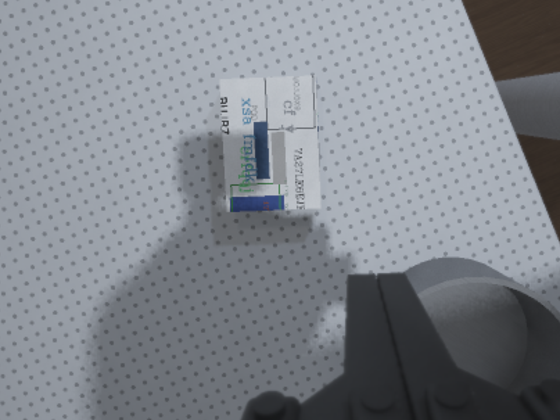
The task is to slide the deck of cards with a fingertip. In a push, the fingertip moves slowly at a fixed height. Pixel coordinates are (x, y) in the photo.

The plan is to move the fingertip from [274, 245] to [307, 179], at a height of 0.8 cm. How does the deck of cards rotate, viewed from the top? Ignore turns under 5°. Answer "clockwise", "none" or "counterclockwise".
counterclockwise
